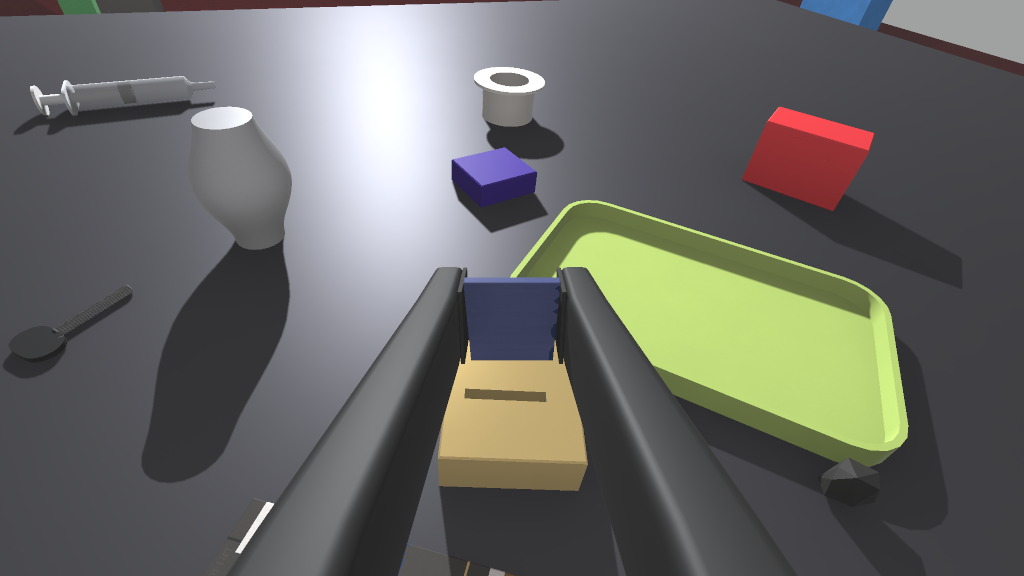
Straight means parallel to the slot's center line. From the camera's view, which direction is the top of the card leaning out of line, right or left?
Left

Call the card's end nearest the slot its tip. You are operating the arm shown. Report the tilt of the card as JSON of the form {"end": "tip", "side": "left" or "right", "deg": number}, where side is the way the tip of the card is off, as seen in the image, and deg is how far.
{"end": "tip", "side": "right", "deg": 4.1}

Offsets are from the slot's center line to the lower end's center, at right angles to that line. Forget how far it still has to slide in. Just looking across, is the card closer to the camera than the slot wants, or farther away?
farther away

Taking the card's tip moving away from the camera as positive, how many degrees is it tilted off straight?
3.5°

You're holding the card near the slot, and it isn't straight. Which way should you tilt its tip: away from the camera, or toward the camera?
toward
